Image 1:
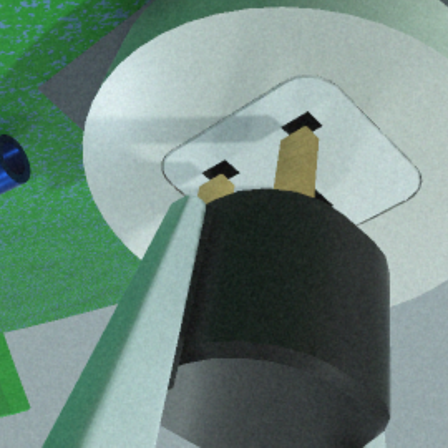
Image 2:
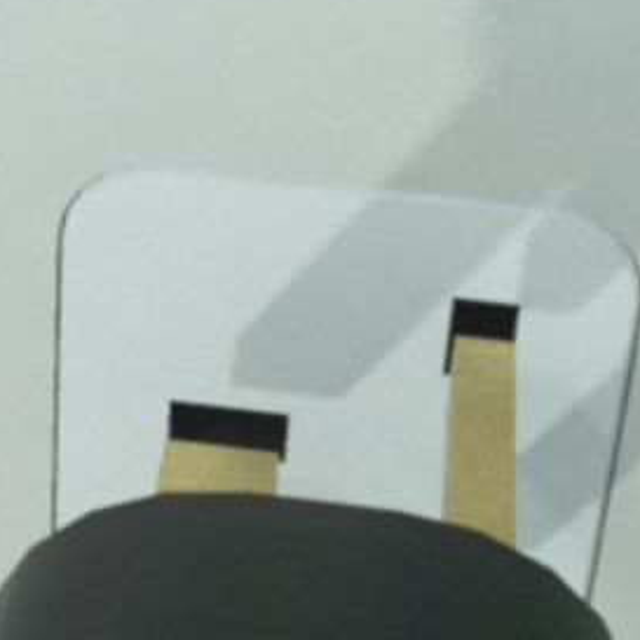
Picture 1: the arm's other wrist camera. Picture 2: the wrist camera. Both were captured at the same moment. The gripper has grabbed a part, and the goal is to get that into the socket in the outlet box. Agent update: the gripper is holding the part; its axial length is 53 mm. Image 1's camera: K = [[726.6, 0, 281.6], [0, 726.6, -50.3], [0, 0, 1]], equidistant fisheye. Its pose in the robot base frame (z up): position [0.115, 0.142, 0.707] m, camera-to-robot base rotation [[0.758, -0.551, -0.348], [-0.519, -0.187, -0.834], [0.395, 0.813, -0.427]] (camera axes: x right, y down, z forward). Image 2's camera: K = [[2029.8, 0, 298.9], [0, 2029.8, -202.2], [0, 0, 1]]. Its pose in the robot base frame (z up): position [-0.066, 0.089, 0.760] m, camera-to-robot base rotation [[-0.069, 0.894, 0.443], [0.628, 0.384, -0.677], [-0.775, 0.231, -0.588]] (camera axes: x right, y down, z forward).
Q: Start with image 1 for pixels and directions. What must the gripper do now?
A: It's lined up and straight, so push it straight in.
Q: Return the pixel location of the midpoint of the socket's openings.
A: (289, 178)
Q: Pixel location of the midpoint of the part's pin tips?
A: (288, 189)
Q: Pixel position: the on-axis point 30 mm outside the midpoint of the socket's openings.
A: (275, 291)
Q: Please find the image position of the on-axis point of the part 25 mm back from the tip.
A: (275, 284)
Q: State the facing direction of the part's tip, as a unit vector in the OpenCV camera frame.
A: [0.09, -0.44, 0.89]
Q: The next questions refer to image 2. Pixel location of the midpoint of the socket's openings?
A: (331, 444)
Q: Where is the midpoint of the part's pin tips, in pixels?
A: (328, 476)
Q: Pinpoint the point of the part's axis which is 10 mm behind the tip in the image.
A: (315, 588)
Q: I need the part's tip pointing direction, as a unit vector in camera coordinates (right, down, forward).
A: [0.09, -0.44, 0.90]
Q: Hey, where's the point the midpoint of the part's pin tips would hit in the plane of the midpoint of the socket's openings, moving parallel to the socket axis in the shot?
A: (331, 442)
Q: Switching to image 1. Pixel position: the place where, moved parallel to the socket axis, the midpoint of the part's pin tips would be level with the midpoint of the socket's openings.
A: (289, 178)
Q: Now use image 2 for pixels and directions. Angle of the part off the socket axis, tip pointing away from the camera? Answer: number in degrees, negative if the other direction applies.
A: 0
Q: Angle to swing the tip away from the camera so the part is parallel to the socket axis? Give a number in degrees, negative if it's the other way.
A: 0
